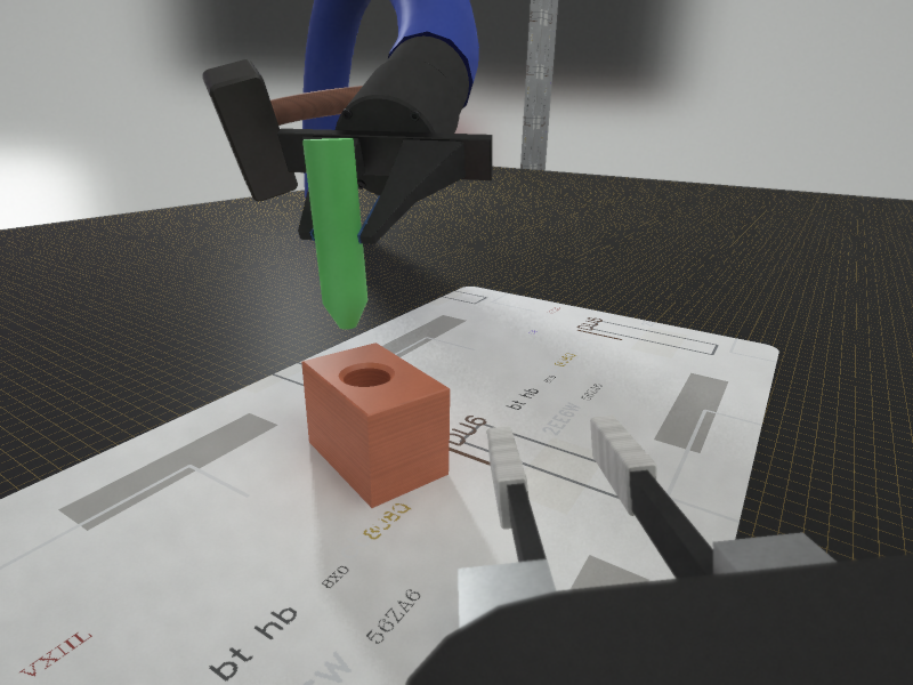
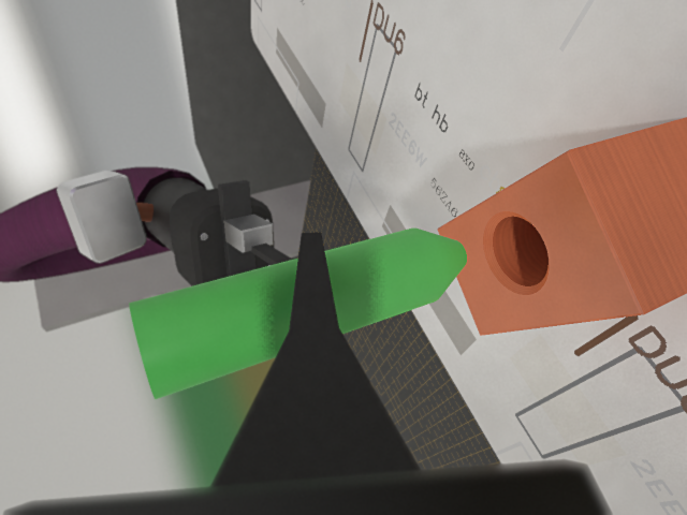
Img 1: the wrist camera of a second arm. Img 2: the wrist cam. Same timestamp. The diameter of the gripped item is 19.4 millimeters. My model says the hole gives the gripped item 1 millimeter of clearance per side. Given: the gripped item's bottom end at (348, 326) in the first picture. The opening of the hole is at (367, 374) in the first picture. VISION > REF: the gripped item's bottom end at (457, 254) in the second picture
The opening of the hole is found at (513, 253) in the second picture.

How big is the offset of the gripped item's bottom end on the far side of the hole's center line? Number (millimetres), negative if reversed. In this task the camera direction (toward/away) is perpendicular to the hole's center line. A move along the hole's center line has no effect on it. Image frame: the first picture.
+3
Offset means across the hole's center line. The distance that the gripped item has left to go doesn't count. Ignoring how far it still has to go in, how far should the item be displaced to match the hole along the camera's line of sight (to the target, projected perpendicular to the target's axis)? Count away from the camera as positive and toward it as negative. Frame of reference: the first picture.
-3 mm
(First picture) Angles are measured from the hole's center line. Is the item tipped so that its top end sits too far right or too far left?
left
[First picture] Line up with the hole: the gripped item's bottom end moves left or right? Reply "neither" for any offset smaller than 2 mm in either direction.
right
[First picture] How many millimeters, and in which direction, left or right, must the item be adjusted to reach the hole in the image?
7 mm, right
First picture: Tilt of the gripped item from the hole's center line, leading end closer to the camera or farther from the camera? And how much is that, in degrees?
1° closer
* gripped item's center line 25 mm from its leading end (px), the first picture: (342, 271)
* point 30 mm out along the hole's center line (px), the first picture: (364, 311)
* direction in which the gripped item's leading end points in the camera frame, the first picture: [0.03, 0.93, 0.37]
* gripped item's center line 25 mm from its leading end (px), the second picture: (374, 279)
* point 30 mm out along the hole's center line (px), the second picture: (428, 285)
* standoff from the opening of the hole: 22 mm
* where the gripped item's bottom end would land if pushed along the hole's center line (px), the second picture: (521, 231)
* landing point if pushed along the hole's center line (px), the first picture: (350, 372)
